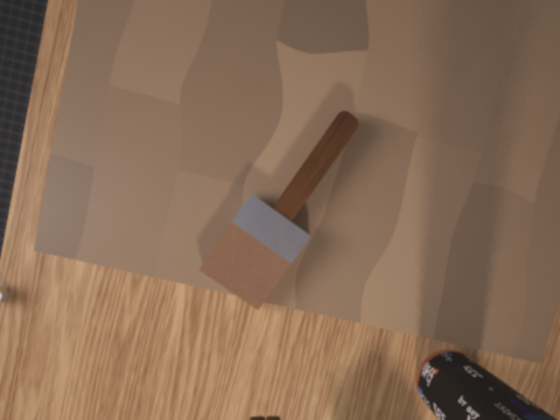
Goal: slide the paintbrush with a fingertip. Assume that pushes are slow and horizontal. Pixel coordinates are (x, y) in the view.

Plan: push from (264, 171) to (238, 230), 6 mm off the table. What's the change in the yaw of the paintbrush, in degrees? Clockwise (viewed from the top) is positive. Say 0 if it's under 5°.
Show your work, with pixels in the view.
In the view, it goes mostly down.
The center of mass is at (276, 222).
The push's line passes left of the center of mass.
Pushing down, left of the center of mass, turns it counterclockwise.
Answer: -21
